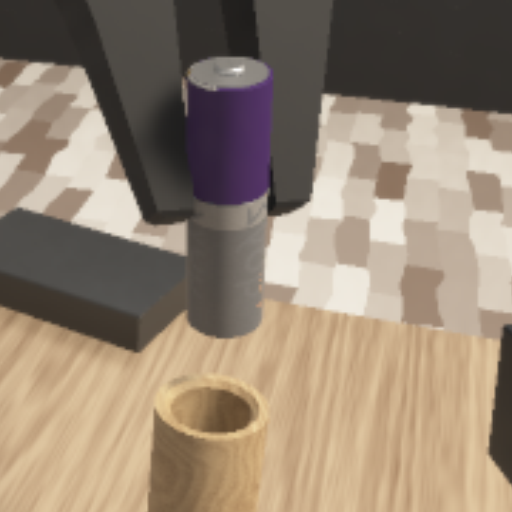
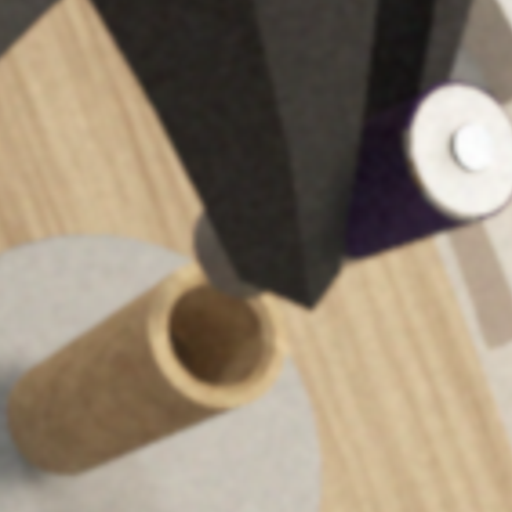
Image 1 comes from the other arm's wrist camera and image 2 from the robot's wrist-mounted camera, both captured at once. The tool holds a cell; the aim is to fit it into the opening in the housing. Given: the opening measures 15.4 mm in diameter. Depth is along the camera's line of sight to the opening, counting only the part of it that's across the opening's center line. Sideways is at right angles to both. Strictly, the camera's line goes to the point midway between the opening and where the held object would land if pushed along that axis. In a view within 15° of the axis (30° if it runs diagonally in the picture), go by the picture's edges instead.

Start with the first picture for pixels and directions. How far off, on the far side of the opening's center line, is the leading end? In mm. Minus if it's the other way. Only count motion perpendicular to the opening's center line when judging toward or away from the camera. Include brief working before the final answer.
The first picture: leading end at (224, 317), opening at (211, 405)
The second picture: leading end at (240, 246), opening at (220, 333)
Let g be the gap along the axis, d the offset away from the first picture's camera, and s the offset to the right in the first picture
s ≈ 0.7 mm
In the first picture it looks 16.6 mm out along the axis: 0.82 g + 0.57 d = 16.6
In the second picture it looks -8.7 mm across the axis (down is positive): -1.0 d + 0.03 s = -8.7
Solving: g = 14.2 mm, d = 8.7 mm
Final answer: 8.7
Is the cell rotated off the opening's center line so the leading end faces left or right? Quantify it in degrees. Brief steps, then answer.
Leading end at (224, 317)
50 mm back along its center line: (229, 71)
If it were straight, that would be at (249, 62)
The difference has a component of 18.5 px left
At about 6.04 px/mm, that's 18.5 / 6.04 = 3.1 mm
Its back end leans asin(3.1 / 50) = 4° that way, so its leading end points right
Final answer: Right, 4 deg
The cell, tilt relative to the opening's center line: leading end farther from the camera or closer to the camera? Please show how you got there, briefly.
Leading end at (224, 317)
50 mm back along its center line: (229, 71)
If it were straight, that would be at (249, 62)
The difference has a component of 8.5 px closer to the camera
At about 1.85 px/mm, that's 8.5 / 1.85 = 4.6 mm
Its back end leans asin(4.6 / 50) = 5° that way, so its leading end points farther from the camera
Final answer: Farther
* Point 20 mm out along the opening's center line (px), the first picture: (220, 313)
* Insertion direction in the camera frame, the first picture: [-0.02, 0.89, 0.46]
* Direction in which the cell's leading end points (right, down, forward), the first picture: [0.06, 0.85, 0.53]
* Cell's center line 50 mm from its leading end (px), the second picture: (467, 150)
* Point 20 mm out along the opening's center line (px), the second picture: (289, 295)
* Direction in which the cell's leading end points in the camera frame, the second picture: [-0.51, 0.10, 0.85]
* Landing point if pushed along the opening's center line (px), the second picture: (194, 276)
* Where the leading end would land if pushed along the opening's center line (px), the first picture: (217, 379)
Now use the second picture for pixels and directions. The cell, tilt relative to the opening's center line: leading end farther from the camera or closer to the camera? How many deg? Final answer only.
Farther, 4 deg
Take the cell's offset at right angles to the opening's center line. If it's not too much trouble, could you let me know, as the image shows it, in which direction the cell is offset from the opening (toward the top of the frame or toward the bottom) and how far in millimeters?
Toward the top of the frame, 8.7 mm
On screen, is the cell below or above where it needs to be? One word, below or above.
above
